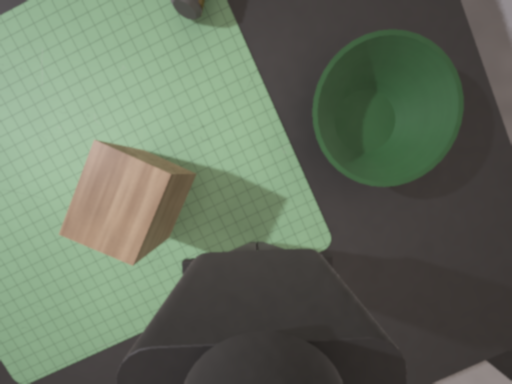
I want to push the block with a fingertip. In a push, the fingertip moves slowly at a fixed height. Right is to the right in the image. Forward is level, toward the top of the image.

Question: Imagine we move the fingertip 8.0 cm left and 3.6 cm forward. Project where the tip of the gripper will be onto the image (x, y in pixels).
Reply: (161, 202)

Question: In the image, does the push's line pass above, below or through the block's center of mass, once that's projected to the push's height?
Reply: Through it

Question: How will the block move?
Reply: It slides along with almost no turn.
